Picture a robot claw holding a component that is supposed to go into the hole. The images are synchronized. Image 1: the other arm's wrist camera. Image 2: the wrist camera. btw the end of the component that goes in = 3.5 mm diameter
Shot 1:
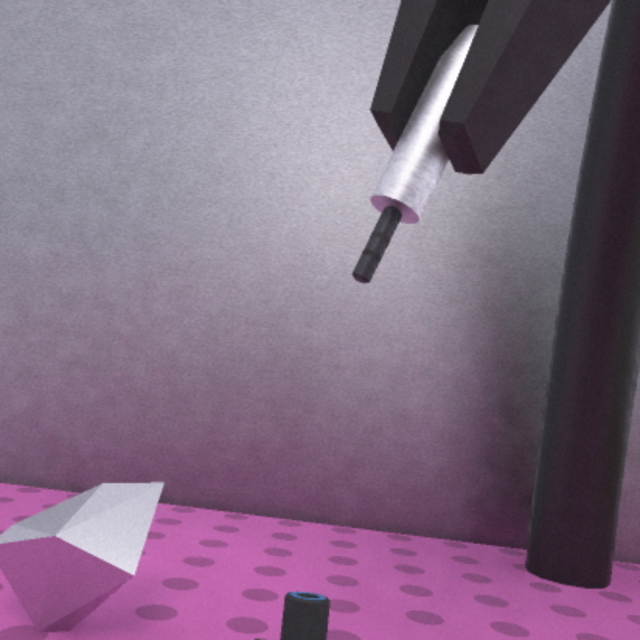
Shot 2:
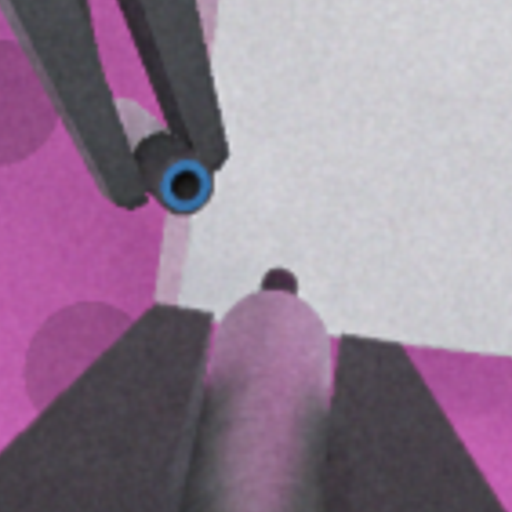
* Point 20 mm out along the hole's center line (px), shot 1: (320, 476)
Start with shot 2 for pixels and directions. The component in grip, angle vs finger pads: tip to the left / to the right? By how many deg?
0°
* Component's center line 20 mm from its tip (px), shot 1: (409, 179)
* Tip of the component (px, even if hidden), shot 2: (279, 284)
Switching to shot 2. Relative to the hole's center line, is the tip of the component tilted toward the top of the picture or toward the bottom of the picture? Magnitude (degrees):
4° up
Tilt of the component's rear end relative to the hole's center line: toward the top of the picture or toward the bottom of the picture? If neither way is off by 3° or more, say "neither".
Down
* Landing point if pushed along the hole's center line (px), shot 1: (326, 603)
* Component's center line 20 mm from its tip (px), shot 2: (268, 379)
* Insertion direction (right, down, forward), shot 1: [-0.11, 0.98, -0.15]
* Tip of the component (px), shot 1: (359, 280)
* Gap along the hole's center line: 5.43 cm
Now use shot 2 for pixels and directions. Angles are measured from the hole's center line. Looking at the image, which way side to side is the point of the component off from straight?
Right
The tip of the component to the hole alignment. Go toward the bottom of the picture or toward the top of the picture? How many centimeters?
0.33 cm down
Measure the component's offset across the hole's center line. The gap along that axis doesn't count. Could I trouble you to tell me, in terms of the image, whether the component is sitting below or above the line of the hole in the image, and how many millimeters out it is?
Above, 3.3 mm
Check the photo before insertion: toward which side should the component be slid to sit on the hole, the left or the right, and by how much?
The right, 4.5 mm
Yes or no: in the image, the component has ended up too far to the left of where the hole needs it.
Yes
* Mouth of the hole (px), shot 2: (186, 185)
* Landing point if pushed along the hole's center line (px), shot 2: (150, 160)
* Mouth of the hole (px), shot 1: (307, 595)
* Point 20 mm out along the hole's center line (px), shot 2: (228, 224)
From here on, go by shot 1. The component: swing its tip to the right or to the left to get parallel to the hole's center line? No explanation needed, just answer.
Right
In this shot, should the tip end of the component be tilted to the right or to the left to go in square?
It should be tilted to the right.
